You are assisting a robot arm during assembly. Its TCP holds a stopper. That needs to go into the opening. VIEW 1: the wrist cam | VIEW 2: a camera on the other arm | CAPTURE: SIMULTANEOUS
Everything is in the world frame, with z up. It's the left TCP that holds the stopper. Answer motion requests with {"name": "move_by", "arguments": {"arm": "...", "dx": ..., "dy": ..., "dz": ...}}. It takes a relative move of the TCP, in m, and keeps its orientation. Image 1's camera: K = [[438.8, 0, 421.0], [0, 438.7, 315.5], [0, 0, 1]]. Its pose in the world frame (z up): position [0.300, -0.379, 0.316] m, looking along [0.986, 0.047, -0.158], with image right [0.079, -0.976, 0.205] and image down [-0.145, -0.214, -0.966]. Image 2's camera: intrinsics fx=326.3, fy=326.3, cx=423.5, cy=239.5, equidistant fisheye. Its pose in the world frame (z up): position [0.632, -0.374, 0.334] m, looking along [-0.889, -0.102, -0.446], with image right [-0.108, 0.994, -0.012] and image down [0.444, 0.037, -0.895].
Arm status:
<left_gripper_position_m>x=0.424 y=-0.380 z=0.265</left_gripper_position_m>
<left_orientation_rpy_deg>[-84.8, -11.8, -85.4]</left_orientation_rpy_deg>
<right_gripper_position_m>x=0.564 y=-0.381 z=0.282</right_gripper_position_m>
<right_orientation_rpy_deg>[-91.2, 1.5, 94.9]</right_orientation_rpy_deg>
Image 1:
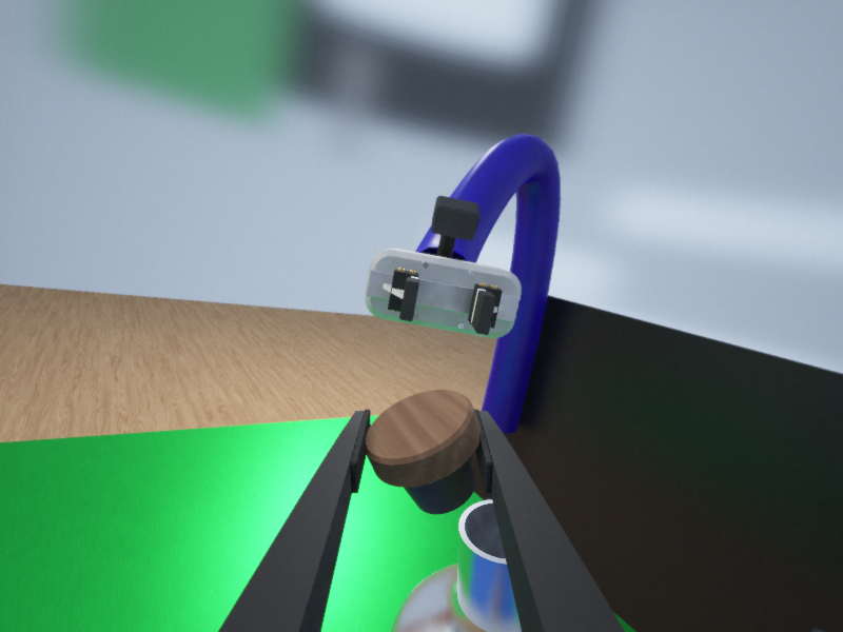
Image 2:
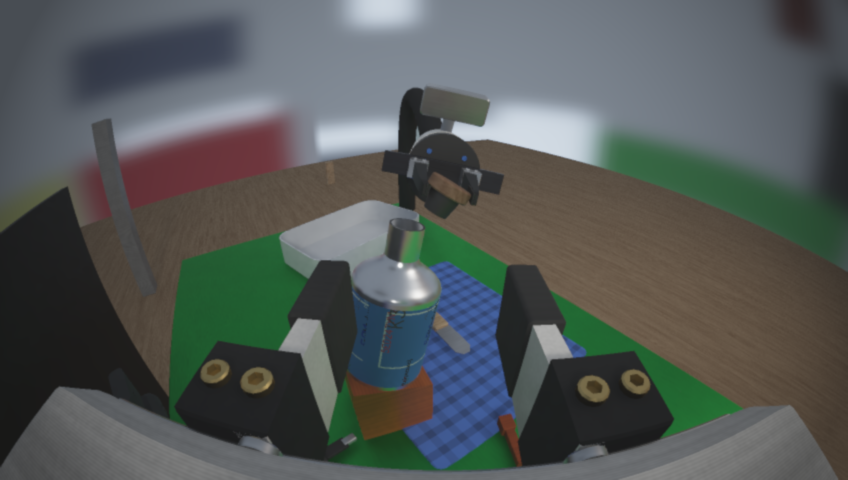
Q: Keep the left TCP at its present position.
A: {"name": "move_by", "arguments": {"arm": "left", "dx": 0.000, "dy": 0.000, "dz": 0.000}}

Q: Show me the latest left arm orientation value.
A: [-84.8, -11.8, -85.4]
